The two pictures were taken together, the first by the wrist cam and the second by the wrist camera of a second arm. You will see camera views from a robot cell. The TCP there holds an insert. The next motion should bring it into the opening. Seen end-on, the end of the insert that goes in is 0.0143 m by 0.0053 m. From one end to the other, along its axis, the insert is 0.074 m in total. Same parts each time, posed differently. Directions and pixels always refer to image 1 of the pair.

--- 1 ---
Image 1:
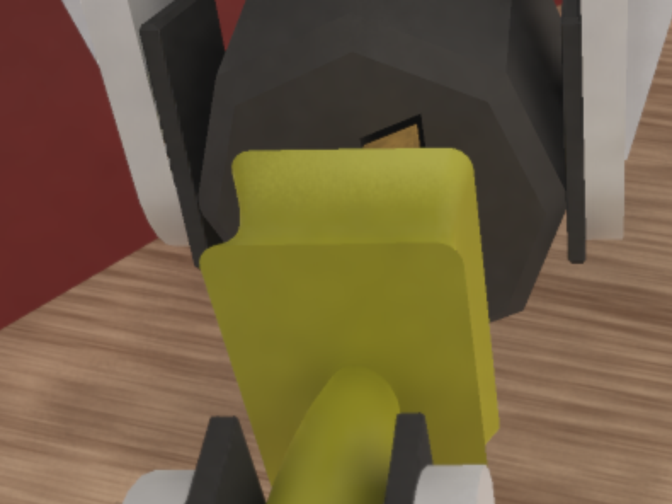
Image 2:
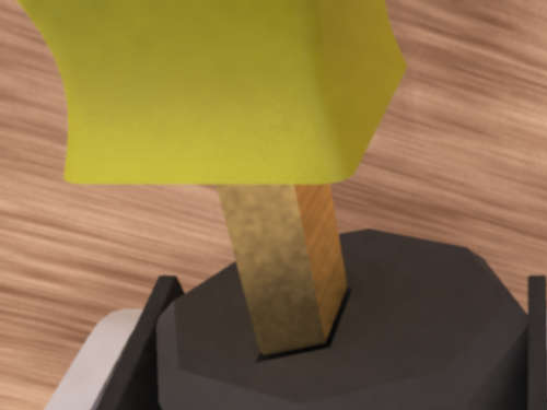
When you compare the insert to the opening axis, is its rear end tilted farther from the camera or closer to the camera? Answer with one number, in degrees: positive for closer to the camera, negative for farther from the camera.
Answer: 0

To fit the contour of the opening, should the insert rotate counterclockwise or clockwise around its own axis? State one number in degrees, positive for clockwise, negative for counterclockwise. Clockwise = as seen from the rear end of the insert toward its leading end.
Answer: 0
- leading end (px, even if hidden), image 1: [400, 190]

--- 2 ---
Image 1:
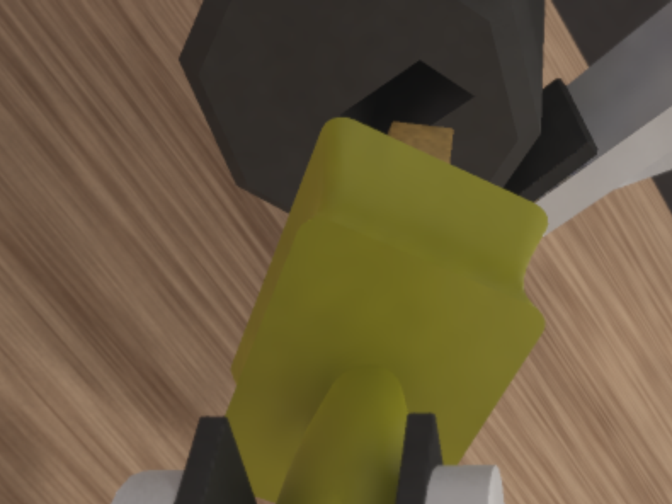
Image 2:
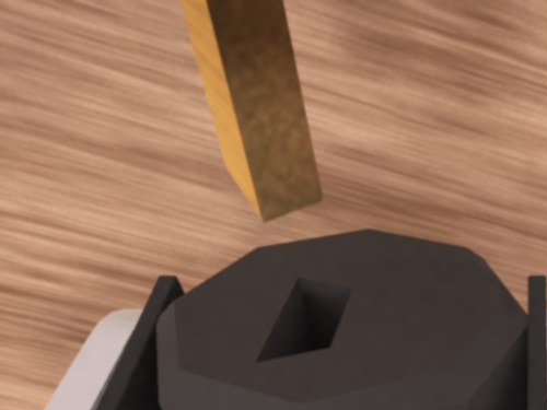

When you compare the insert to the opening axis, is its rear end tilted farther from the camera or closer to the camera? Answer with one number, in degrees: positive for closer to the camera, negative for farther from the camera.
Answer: -2

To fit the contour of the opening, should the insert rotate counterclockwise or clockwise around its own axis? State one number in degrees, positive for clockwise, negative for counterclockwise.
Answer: 29
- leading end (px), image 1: [400, 173]

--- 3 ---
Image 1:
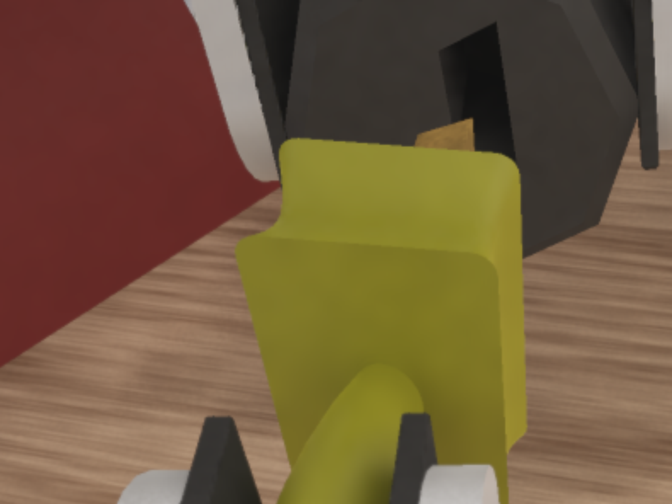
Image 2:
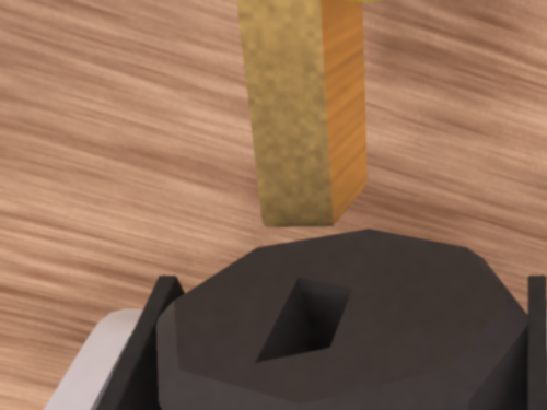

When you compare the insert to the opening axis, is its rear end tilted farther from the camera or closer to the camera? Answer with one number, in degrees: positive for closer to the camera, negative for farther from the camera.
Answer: -3

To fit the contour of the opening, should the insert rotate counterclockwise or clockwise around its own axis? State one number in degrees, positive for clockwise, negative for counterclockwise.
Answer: -6
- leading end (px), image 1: [450, 181]
